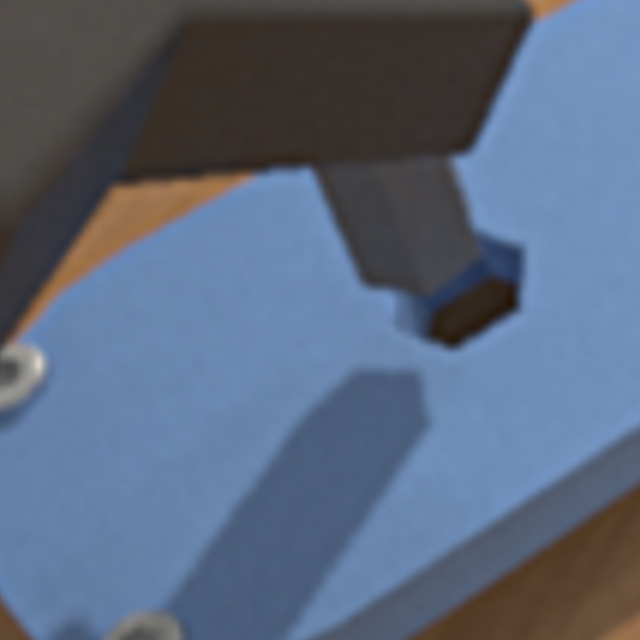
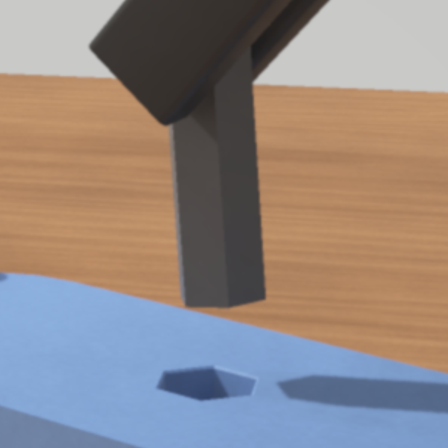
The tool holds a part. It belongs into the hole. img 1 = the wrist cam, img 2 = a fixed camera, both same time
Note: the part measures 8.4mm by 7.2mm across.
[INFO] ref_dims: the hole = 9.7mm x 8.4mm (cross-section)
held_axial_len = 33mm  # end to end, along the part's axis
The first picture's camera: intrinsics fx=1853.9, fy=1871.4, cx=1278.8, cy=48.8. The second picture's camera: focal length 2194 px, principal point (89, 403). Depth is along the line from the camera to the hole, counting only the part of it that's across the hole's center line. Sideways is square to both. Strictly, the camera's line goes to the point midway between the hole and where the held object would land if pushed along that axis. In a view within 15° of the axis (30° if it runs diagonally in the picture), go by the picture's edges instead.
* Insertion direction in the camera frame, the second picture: [-0.01, 0.94, 0.33]
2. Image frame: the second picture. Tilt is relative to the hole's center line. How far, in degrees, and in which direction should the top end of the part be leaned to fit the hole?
5° to the right
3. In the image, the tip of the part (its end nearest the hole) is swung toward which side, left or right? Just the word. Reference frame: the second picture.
right
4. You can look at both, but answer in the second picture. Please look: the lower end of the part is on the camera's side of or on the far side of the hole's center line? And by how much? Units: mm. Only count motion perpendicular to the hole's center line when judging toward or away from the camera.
0 mm
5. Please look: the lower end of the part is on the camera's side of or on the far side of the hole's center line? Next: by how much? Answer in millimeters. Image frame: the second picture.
0 mm
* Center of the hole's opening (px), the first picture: (458, 287)
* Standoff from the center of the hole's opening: 8 mm
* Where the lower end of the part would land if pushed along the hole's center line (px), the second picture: (220, 381)
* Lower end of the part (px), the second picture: (223, 298)
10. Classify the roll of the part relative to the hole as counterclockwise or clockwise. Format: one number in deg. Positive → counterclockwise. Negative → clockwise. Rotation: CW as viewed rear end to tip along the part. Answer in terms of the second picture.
14
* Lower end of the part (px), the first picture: (417, 245)
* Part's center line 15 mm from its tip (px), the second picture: (211, 132)
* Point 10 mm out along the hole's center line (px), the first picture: (408, 212)
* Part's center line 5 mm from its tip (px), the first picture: (400, 200)
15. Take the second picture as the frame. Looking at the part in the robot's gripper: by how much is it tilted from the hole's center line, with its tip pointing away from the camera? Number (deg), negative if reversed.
-4
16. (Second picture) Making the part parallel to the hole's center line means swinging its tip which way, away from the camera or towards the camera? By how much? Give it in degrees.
Away, 4°
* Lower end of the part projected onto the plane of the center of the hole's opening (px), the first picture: (456, 303)
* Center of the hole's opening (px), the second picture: (207, 382)
